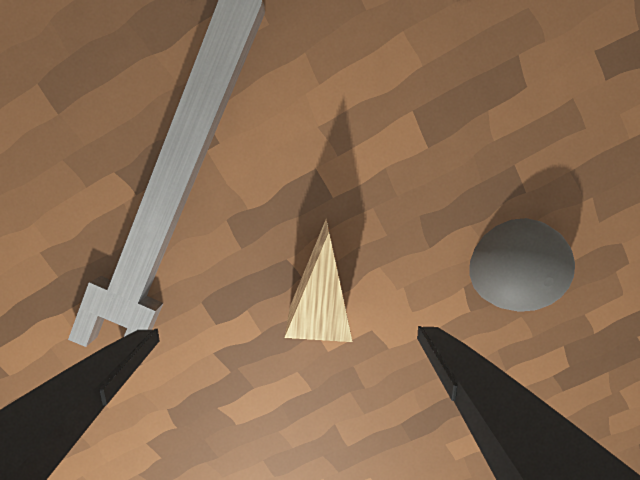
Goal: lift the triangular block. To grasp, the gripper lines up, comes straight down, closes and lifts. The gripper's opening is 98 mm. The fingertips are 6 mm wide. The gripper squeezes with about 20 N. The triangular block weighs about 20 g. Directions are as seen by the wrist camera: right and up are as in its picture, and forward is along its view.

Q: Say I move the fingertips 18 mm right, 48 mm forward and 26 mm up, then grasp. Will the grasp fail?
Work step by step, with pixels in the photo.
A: Open fingertips: [238, 258] and [423, 257]
Their height above the table: 17 mm
Way in: clear.
The fingers overlap it by 17 mm from their tips.
Width at the pads: 12 mm
Once gripped, the pads press on it about 15° from head-on.
Weight: about 20 g
Center of mass: [321, 292], 20 mm horizontally from the middle of where it's gripped
The pads can hold that.
Answer: No
